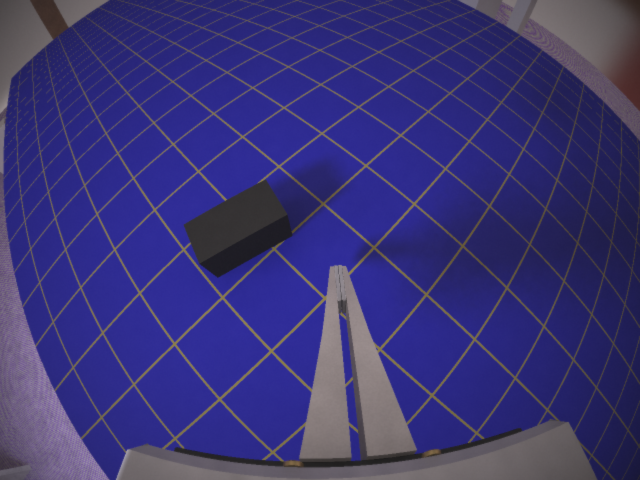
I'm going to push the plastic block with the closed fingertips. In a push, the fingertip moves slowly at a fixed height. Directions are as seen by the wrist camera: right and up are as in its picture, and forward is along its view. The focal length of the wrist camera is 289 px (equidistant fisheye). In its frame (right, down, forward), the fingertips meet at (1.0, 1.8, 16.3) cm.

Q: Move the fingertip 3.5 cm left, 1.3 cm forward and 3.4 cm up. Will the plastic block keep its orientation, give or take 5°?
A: No.

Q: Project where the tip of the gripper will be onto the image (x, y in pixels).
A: (278, 213)

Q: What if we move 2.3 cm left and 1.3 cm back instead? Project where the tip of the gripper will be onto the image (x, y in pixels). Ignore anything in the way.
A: (295, 274)
